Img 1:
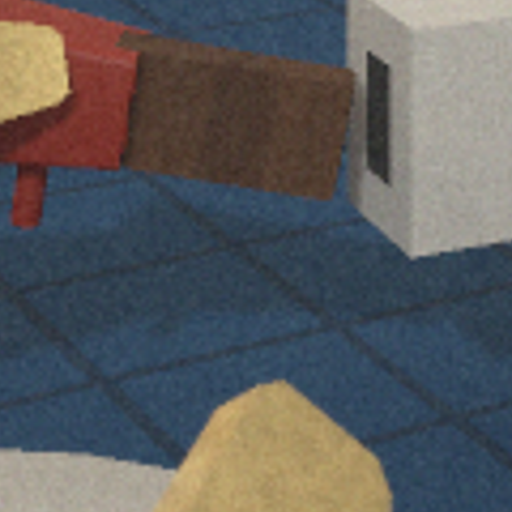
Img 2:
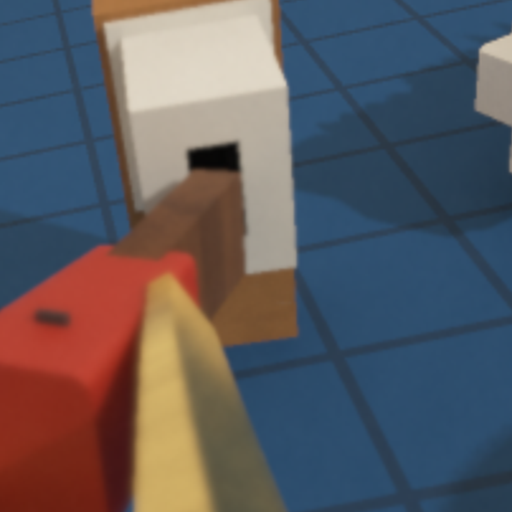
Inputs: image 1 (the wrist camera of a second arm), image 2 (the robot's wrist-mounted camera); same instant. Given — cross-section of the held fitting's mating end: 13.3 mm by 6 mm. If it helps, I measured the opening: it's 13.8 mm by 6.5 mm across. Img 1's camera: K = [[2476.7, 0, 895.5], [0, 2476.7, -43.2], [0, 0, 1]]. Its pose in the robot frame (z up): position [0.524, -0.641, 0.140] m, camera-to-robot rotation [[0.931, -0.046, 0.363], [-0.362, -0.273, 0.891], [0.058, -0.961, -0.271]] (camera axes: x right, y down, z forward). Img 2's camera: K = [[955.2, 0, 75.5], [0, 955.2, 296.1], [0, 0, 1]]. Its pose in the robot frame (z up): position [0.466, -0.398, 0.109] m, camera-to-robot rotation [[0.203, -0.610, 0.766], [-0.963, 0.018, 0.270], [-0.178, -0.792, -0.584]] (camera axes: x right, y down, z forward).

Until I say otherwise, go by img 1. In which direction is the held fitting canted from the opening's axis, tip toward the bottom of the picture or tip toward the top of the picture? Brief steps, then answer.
Tip at [344, 135]
20 mm back along its center line: [157, 104]
If it were straight, that would be at [162, 162]
The difference has a component of 58.7 px toward the top of the picture
At about 9.42 px/mm, that's 58.7 / 9.42 = 6.2 mm
Its tail end leans asin(6.2 / 20) = 18° that way, so its tip points toward the bottom of the picture
=> down
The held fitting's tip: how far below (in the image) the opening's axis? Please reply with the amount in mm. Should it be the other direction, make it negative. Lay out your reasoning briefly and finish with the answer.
Tip at [344, 135], opening at [378, 118]
Gap along the axis ≈ 3.8 mm
Pushed straight in, it lands at [378, 130]
Its miss has a component of 12.5 px toward the bottom of the picture
Scale that way ≈ 9.11 px/mm
Offset = 12.5 / 9.11 = 1.4 mm
=> 1.4
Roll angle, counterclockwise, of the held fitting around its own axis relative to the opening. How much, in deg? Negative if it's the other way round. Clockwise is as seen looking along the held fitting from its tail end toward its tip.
-1
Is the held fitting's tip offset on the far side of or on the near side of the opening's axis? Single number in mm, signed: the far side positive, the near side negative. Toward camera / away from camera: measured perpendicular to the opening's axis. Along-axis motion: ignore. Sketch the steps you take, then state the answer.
Img 1: tip at [344, 135], opening at [378, 118]
Img 2: tip at [221, 220], opening at [217, 193]
Let g be the gap along the axis, d the offset away from img 1's camera, and s the offset downward in img 1
s ≈ 1.4 mm
In img 1 it looks 3.8 mm out along the axis: 0.94 g + 0.35 d = 3.8
In img 2 it looks -0.2 mm across the axis (right is positive): -0.97 d + 0.26 s = -0.2
Solving: g = 3.8 mm, d = 0.6 mm
=> 0.6
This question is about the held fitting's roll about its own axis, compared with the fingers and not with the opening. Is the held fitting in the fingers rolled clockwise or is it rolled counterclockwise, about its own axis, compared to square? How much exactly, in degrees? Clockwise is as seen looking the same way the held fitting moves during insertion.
clockwise, 29 deg
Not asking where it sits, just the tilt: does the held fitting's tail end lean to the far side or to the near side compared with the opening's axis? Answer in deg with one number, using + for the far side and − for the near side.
22
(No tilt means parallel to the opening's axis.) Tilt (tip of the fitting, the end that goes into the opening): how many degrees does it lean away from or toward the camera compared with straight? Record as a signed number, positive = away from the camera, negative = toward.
-22°
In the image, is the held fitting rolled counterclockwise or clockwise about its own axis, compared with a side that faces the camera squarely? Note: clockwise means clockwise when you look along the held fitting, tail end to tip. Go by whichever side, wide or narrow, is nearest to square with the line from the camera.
clockwise
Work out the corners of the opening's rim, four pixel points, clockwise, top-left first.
[367, 49], [389, 67], [389, 187], [367, 167]
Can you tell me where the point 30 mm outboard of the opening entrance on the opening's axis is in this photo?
[102, 158]
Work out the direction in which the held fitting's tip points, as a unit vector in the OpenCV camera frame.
[0.97, 0.18, 0.17]
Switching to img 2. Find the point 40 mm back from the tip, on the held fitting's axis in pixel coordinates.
[70, 394]
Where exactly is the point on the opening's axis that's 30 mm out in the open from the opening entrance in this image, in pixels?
[253, 345]
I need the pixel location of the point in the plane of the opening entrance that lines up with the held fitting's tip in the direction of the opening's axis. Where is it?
[217, 204]
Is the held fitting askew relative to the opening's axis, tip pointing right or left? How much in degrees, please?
right, 25 deg
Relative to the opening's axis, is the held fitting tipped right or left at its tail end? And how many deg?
left, 25 deg
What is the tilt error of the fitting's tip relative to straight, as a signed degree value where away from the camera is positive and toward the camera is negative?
+13°
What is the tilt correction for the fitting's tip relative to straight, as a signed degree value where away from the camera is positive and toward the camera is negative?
-13°
